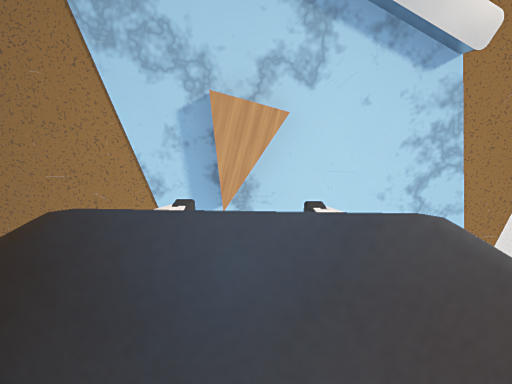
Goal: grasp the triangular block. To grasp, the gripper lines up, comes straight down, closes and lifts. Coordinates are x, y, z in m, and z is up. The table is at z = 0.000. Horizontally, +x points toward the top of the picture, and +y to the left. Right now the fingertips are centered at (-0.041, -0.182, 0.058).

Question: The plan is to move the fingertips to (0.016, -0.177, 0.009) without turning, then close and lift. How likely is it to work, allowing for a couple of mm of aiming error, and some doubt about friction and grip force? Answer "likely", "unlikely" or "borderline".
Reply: borderline

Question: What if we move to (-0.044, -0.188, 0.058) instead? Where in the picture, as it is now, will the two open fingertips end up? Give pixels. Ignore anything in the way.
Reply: (207, 213) and (313, 215)

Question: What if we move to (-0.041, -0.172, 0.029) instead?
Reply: (189, 189) and (278, 191)
